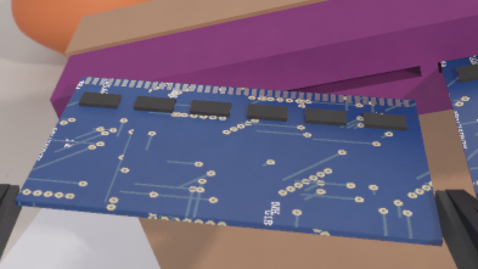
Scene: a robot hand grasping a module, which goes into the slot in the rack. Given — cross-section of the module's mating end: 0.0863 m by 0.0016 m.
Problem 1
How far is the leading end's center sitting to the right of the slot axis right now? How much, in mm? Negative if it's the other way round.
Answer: -2.5
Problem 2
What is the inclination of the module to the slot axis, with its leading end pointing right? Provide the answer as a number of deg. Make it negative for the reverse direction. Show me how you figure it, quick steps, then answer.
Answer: Leading end at (243, 90)
50 mm back along its center line: (223, 206)
If it were straight, that would be at (229, 221)
The difference has a component of 7.2 px left
At about 4.81 px/mm, that's 7.2 / 4.81 = 1.5 mm
Its rear end leans asin(1.5 / 50) = 2° that way, so its leading end points right
=> 2
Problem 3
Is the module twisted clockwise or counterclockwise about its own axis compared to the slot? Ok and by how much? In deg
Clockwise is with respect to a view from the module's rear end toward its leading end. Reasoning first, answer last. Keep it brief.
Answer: Across its leading end, its midline runs from (90, 79) to (406, 101)
Matched to the slot, that would run from (99, 117) to (406, 60)
So it's rolled about 16° clockwise
=> Clockwise, 16°
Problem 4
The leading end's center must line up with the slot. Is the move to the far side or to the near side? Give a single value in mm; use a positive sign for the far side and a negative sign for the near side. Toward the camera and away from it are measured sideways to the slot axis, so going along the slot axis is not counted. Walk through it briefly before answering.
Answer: Leading end at (243, 90), slot at (251, 101)
Gap along the axis ≈ 4.1 mm
Pushed straight in, it lands at (244, 81)
Its miss has a component of 19.4 px to the near side
Scale that way ≈ 3.13 px/mm
Offset = 19.4 / 3.13 = 6.2 mm
=> 6.2
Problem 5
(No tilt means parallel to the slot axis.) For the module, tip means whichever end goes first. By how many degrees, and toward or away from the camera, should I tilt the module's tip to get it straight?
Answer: 4 degrees, toward the camera.
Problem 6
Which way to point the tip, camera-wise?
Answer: Toward the camera.
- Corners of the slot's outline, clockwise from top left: (101, 124), (417, 66), (419, 76), (105, 133)
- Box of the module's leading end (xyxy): [90, 76, 406, 104]
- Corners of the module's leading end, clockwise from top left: (90, 76), (406, 99), (405, 104), (90, 81)
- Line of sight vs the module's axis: 29°
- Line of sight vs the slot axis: 34°
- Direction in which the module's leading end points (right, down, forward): [0.16, -0.53, 0.83]
